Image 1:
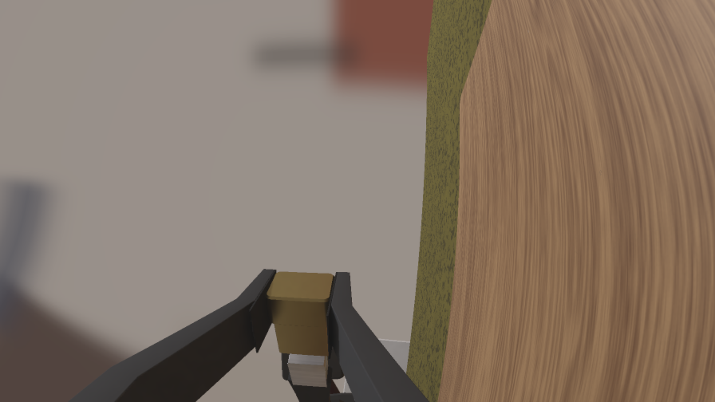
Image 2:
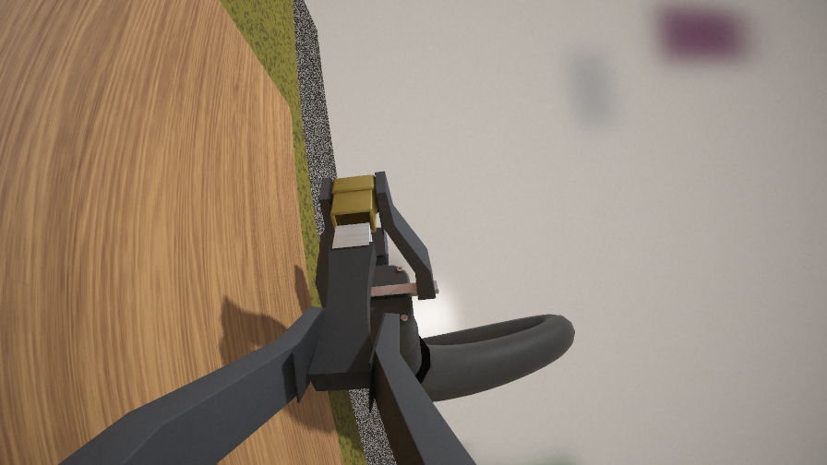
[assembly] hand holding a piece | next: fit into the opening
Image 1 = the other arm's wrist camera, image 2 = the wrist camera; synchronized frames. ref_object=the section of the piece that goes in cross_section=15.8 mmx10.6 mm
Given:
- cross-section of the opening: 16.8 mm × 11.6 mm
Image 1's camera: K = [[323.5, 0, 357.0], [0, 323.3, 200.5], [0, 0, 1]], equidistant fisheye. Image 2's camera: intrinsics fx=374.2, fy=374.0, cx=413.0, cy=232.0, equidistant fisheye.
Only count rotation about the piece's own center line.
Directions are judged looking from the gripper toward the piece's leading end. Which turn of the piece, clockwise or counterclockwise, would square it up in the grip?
Clockwise
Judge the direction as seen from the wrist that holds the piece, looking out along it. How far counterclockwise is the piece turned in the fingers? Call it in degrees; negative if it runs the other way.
6
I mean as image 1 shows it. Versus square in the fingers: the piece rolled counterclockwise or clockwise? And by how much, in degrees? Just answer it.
Clockwise, 6 degrees
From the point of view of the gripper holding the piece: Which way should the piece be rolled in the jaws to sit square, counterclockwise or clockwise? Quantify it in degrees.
Clockwise, 6 degrees
